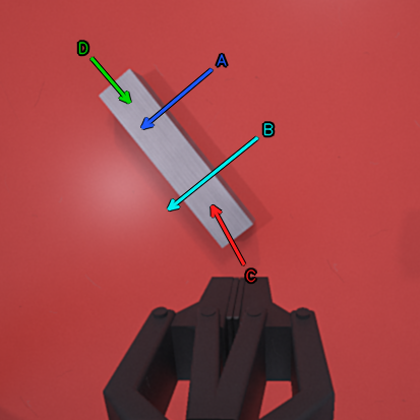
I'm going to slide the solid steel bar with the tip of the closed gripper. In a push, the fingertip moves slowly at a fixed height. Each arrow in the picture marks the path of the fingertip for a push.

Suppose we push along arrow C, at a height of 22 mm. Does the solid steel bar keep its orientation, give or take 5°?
Yes
